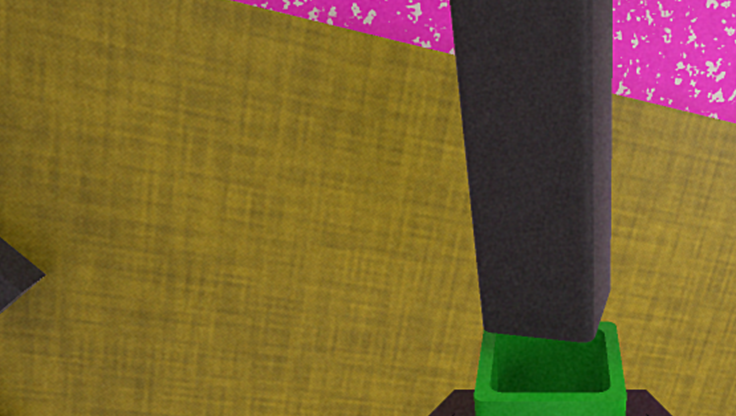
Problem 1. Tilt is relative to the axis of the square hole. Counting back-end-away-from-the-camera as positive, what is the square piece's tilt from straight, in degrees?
-2 degrees
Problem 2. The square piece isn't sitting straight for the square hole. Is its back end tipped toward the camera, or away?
Toward
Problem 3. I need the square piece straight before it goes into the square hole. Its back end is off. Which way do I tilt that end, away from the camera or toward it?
Away from the camera.
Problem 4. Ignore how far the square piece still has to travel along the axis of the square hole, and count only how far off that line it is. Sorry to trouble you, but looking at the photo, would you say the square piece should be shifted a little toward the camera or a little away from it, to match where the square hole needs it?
toward
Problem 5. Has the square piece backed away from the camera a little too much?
Yes
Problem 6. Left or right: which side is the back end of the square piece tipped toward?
Left
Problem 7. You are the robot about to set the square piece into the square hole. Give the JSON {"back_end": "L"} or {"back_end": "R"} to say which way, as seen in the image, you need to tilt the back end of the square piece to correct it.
{"back_end": "R"}
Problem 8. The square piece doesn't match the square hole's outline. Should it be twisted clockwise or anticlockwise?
anticlockwise
